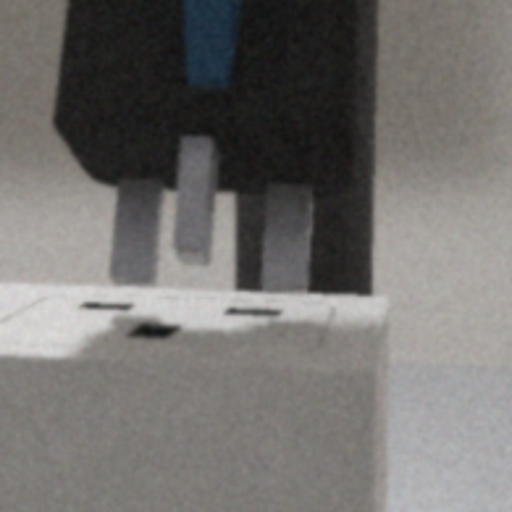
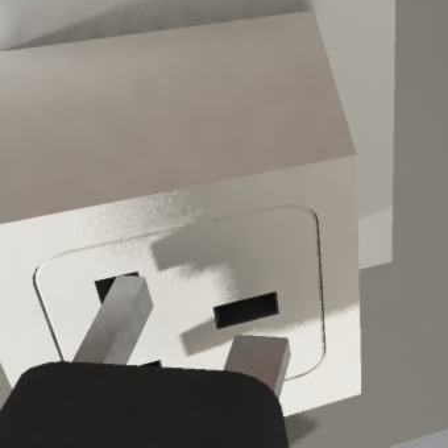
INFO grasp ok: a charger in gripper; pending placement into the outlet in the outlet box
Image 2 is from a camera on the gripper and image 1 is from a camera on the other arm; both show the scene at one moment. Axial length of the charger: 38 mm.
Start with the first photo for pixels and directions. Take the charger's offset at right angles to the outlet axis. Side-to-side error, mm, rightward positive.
4.5 mm

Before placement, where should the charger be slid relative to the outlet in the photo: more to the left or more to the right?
It should be slid more to the left.

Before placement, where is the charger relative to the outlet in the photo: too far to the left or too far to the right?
It's too far to the right.

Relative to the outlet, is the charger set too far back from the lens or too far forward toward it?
Too far forward toward the lens, 3.6 mm.

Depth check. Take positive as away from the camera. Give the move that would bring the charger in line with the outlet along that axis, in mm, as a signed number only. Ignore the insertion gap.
+3.6

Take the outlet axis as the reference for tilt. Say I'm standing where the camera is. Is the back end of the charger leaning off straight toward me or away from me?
Away

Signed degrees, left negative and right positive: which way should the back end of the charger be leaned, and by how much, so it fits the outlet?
-4°

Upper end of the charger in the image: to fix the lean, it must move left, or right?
left

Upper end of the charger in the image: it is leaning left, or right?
right
